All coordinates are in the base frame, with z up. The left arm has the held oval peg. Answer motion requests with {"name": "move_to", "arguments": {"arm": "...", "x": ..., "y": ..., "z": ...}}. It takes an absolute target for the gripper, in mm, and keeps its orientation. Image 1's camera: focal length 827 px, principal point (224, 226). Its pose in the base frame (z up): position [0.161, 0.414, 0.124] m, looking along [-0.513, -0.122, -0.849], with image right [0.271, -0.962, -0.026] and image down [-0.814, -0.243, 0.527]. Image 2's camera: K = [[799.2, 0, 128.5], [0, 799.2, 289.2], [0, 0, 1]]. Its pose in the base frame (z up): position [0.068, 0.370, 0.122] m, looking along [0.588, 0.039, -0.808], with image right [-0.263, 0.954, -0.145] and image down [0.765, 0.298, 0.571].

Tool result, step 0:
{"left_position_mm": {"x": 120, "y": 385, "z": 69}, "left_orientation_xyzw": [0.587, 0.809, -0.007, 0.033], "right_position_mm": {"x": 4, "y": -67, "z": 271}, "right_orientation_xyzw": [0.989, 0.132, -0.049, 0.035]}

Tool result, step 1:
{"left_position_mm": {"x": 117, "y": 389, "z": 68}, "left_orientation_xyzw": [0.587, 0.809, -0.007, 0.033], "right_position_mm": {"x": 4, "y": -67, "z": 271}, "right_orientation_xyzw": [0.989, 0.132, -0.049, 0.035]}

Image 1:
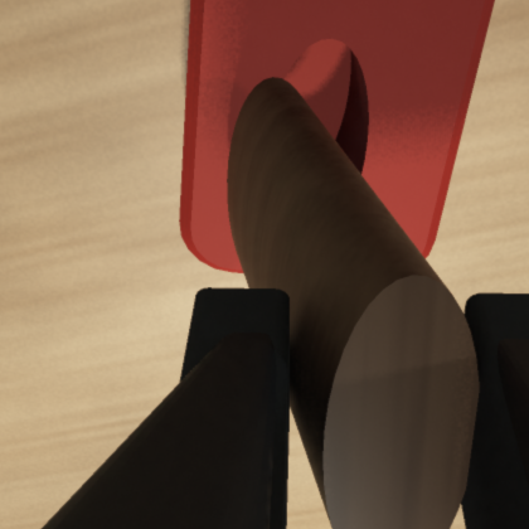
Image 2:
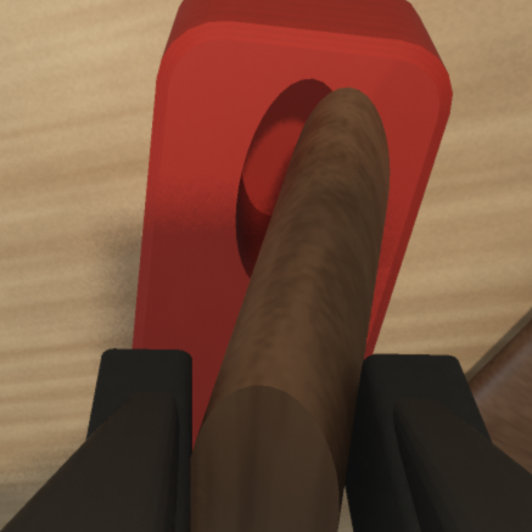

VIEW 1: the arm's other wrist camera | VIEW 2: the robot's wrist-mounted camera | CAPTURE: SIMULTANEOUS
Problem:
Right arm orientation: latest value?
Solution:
[0.989, 0.132, -0.049, 0.035]
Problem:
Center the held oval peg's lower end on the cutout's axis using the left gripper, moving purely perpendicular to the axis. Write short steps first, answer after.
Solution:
Now at {"x": 117, "y": 389, "z": 68}
Move by {"x": 4, "y": -5, "z": 0}
x: 117 + 4 = 121
y: 389 - 5 = 384
z: 68 + 0 = 68
So: {"name": "move_to", "arguments": {"arm": "left", "x": 121, "y": 384, "z": 68}}
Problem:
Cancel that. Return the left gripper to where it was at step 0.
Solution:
{"name": "move_to", "arguments": {"arm": "left", "x": 120, "y": 385, "z": 69}}
